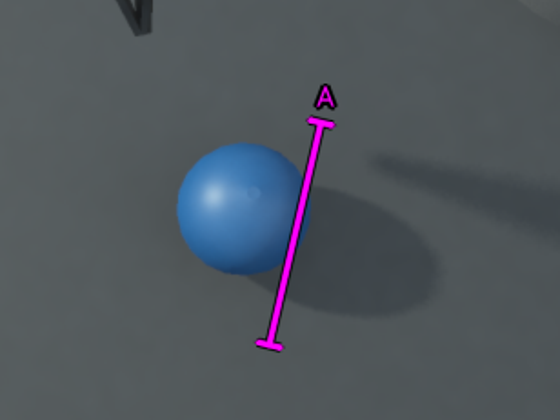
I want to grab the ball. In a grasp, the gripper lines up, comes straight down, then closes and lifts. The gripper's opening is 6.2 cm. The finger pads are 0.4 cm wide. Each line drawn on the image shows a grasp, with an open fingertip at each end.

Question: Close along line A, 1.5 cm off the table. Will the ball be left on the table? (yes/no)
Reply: yes
